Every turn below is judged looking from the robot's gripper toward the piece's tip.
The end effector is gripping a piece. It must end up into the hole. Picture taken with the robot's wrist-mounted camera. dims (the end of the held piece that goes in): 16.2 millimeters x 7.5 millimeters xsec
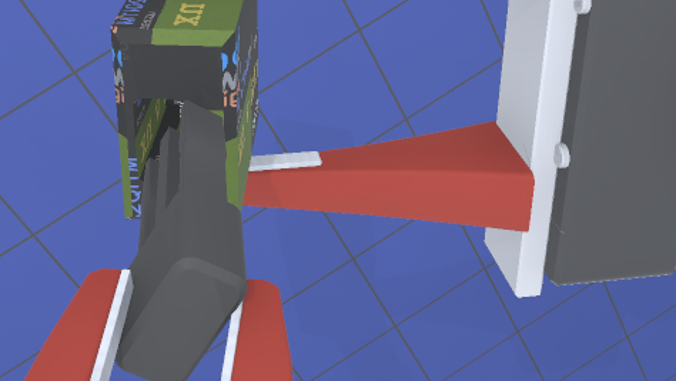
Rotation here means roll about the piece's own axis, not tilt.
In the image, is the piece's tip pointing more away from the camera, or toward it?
Away
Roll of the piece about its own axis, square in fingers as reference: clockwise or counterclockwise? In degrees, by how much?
31.0° clockwise
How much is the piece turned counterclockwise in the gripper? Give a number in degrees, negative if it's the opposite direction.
-31.0
